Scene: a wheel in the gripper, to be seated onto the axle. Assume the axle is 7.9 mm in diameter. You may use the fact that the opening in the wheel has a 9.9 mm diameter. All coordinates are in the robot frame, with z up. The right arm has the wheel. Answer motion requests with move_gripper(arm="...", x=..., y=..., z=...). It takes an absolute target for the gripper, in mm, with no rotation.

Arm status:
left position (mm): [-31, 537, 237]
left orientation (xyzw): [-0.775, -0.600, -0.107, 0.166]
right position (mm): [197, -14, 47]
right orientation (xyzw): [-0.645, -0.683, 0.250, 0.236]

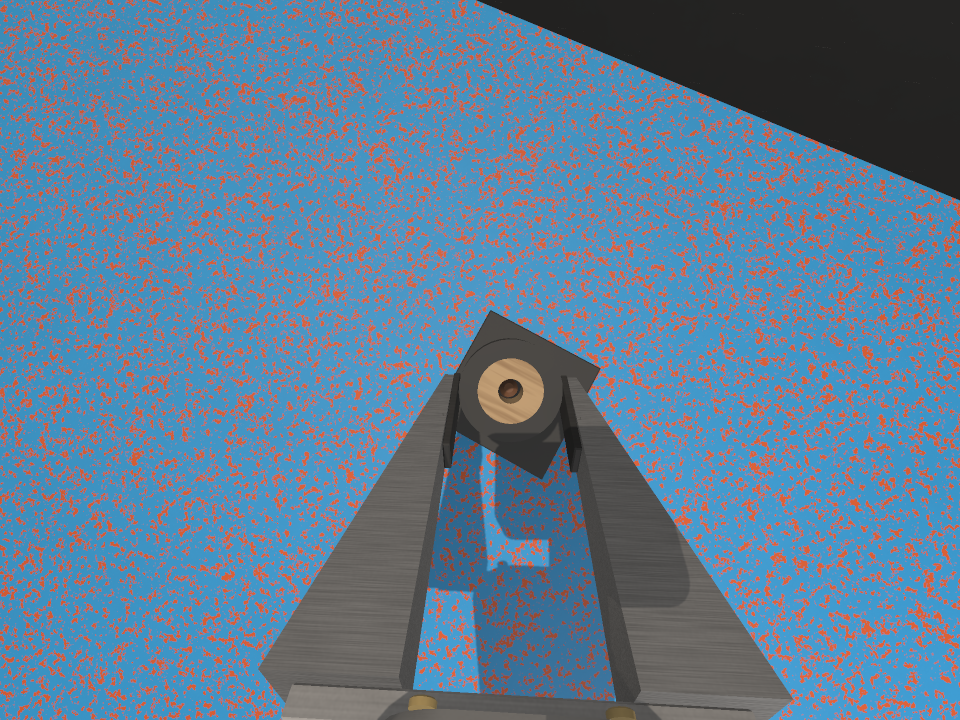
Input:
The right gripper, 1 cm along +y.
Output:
move_gripper(arm="right", x=197, y=-4, z=47)
